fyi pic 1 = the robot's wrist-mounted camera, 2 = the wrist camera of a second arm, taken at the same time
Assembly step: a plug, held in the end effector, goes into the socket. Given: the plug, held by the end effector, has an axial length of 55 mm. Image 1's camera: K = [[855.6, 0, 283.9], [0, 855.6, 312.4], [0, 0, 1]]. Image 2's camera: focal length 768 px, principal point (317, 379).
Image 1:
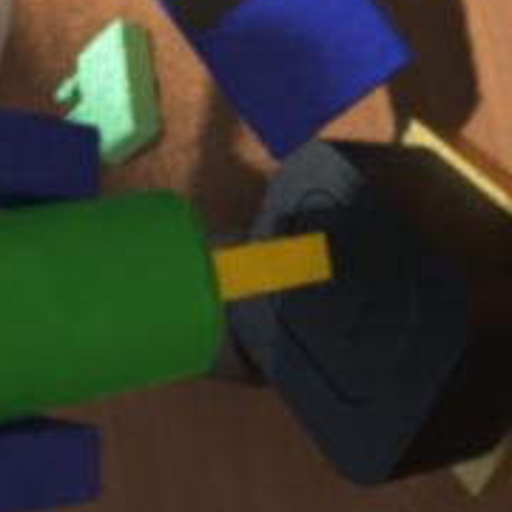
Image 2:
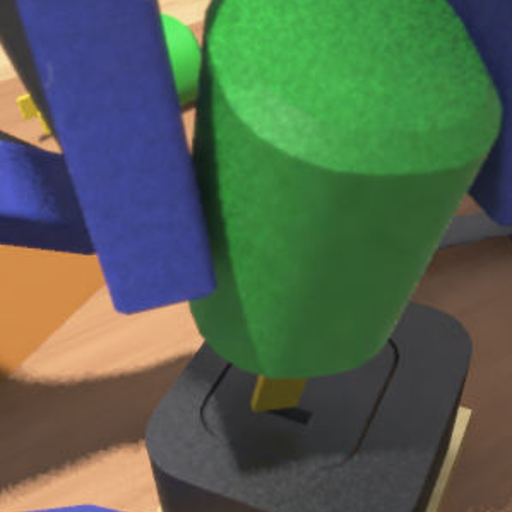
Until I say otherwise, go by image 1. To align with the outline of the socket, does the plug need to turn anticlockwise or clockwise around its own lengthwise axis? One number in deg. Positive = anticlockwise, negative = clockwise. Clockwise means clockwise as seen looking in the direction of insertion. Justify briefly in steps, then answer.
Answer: Across its tip, its midline runs from (304, 234) to (311, 277)
Matched to the socket, that would run from (310, 239) to (304, 273)
So it's rolled about 38° anticlockwise
Answer: -38
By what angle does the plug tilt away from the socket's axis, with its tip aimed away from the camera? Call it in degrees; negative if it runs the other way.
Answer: -14
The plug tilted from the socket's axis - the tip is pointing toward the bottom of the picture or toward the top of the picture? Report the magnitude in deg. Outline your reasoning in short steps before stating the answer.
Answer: Tip at (307, 256)
30 mm back along its center line: (105, 295)
If it were straight, that would be at (120, 263)
The difference has a component of 30.3 px toward the bottom of the picture
At about 7.79 px/mm, that's 30.3 / 7.79 = 3.9 mm
Its rear end leans asin(3.9 / 30) = 7° that way, so its tip points toward the top of the picture
Answer: 7 degrees up
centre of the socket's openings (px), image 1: (335, 295)
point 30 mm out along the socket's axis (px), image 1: (158, 309)
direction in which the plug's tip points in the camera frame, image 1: [0.90, -0.20, 0.39]
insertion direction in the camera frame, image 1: [0.79, -0.07, 0.60]
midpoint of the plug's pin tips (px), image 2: (263, 367)
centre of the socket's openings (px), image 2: (303, 381)
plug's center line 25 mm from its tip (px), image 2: (296, 258)
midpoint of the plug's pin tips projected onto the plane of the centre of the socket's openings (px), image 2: (264, 389)
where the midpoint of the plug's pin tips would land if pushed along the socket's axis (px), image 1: (332, 255)
